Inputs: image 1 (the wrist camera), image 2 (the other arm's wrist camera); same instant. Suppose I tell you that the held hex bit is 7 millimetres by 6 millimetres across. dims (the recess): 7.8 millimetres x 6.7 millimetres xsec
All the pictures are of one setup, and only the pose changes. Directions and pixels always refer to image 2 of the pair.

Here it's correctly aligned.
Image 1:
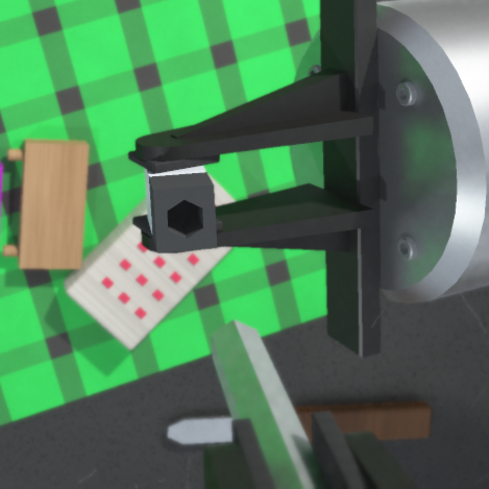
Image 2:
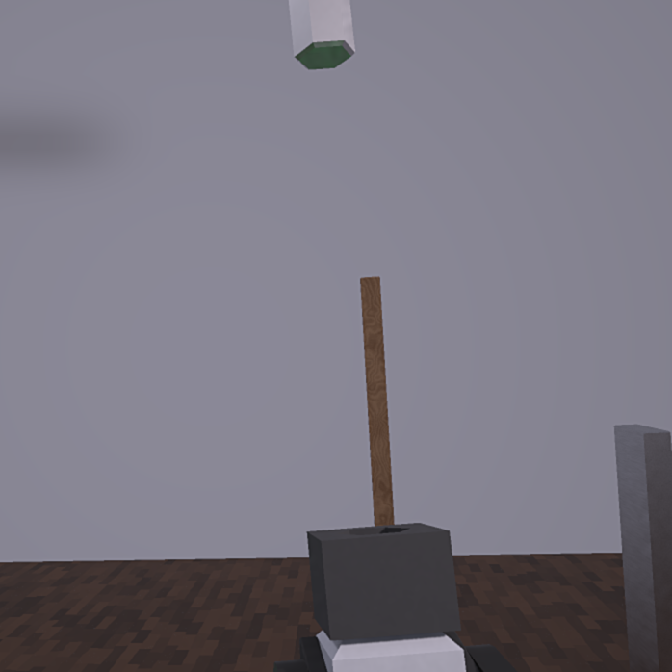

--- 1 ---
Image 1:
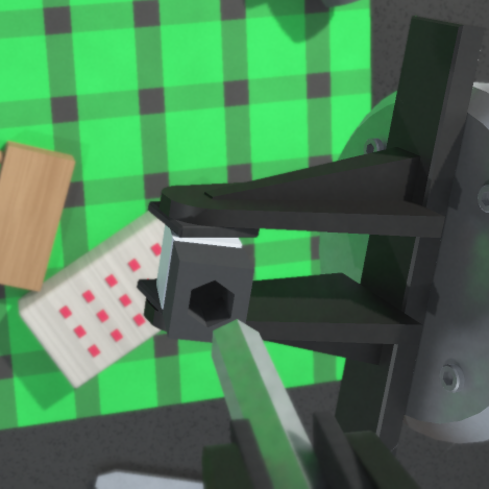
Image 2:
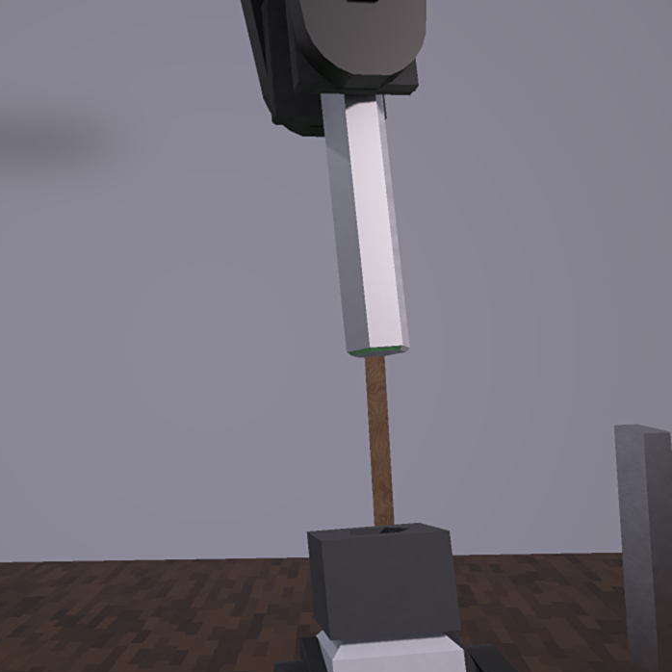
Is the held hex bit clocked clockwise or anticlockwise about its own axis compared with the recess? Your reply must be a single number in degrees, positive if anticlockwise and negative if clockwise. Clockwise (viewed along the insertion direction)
+4

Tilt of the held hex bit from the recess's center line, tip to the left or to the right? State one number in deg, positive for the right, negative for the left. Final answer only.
0
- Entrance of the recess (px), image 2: [373, 531]
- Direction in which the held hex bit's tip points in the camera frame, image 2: [0.08, 0.99, -0.13]

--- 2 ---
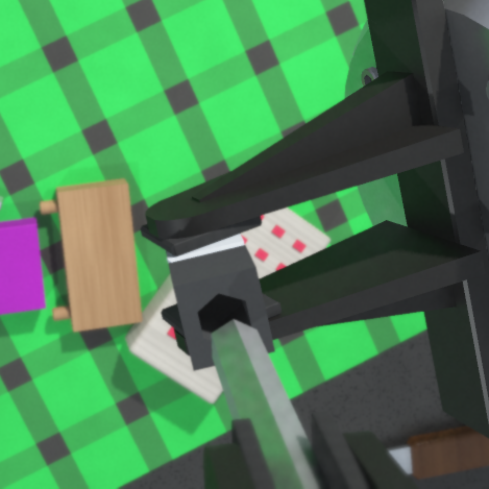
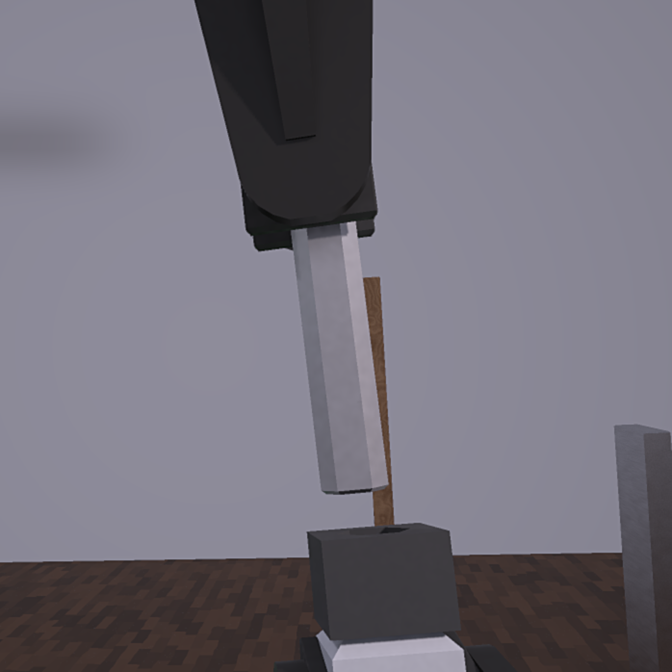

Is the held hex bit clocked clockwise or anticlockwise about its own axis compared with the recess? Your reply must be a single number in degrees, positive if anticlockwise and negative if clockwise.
-10

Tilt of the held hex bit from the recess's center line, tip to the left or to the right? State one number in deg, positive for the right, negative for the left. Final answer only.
+1
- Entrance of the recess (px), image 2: [373, 531]
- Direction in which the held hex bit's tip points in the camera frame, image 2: [0.10, 0.99, -0.11]

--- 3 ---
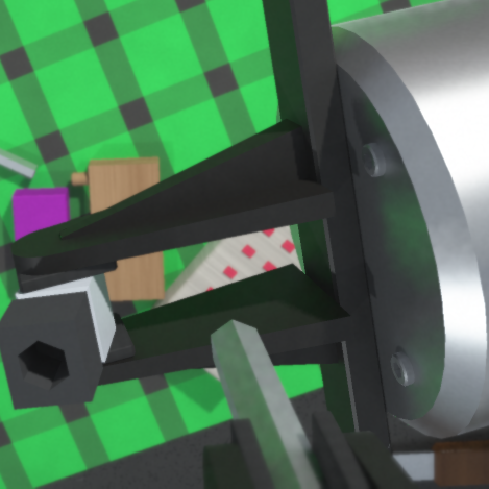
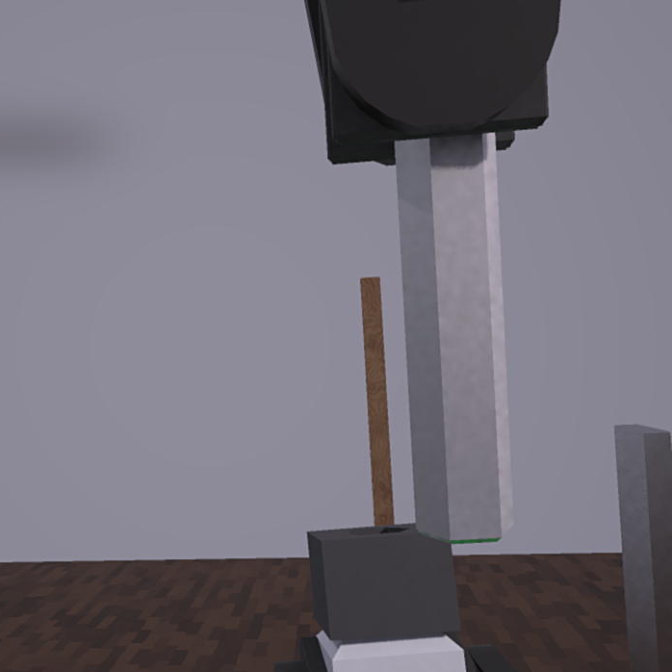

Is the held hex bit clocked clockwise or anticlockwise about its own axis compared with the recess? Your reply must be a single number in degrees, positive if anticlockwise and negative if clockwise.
-4

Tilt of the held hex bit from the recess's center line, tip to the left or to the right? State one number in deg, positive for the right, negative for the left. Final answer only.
-3
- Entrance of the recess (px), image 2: [373, 531]
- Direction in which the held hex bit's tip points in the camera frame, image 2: [0.07, 1.00, 0.06]

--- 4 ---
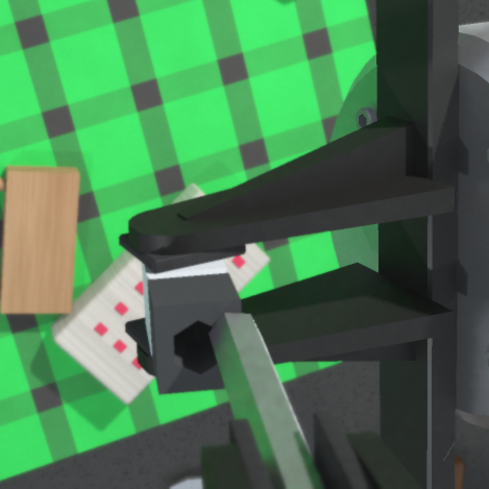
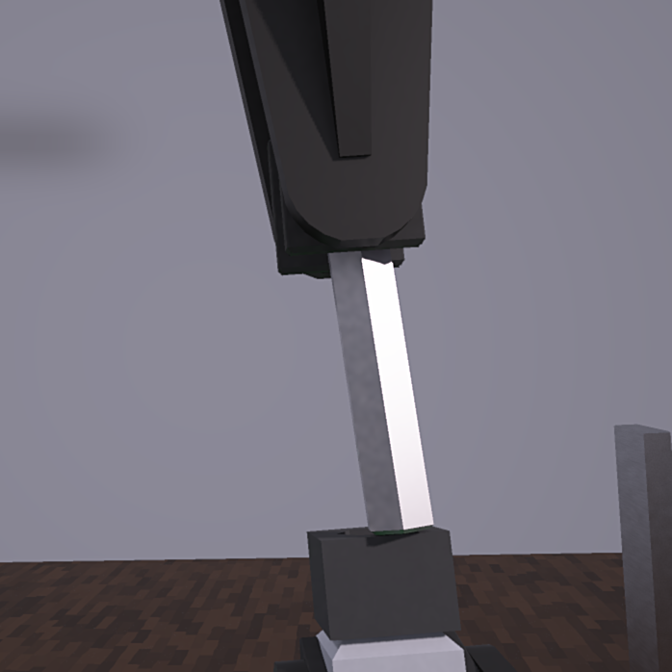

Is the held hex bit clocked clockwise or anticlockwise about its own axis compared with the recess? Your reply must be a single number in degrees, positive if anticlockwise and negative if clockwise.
+22

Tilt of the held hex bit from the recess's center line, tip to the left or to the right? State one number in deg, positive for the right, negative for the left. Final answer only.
+3
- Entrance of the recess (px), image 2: [373, 531]
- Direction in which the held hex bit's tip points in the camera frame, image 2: [0.12, 0.98, -0.14]

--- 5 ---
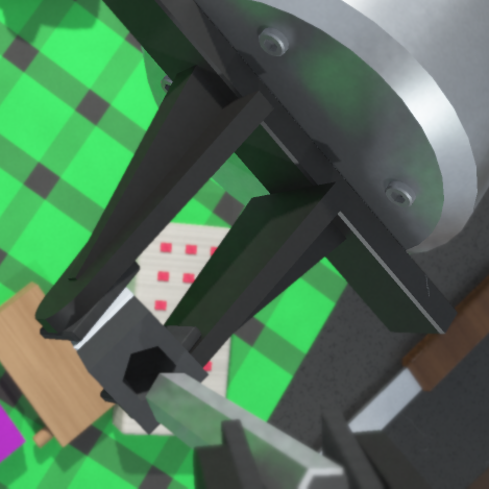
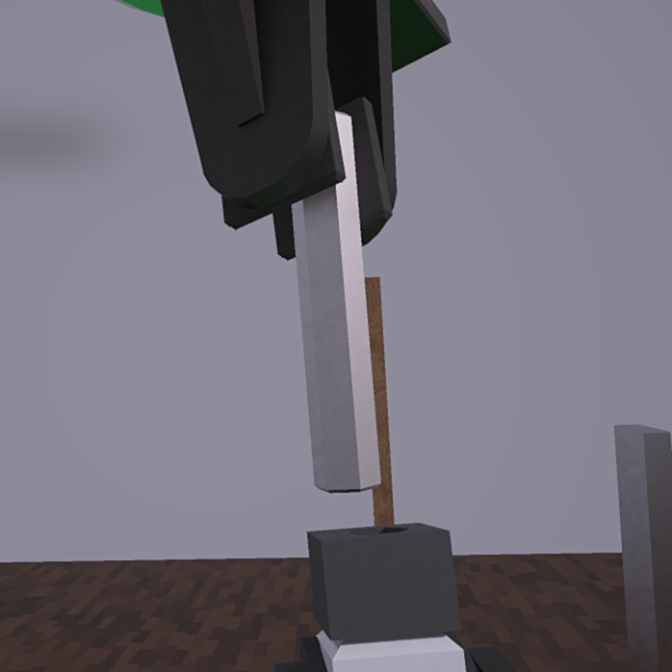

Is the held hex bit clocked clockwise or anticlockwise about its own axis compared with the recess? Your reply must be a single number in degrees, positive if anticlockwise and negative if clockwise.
-18

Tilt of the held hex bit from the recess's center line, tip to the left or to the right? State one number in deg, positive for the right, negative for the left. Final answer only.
-1
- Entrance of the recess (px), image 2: [373, 531]
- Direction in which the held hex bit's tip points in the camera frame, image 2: [0.08, 1.00, -0.01]
